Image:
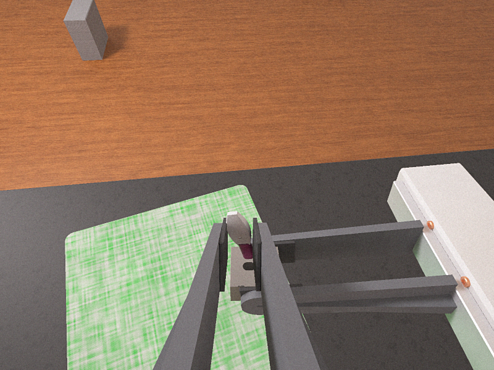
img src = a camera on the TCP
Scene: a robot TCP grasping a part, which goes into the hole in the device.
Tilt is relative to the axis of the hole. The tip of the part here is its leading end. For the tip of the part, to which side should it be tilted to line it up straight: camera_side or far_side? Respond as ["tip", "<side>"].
["tip", "far_side"]
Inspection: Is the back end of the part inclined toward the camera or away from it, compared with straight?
The back end is inclined 5° away from the camera.
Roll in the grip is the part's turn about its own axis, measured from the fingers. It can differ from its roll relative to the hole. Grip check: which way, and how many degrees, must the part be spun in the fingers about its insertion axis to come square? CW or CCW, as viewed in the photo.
CCW 9°
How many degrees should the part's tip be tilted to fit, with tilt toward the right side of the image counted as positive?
-16°
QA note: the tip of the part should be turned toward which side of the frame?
Left
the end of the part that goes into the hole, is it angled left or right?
right
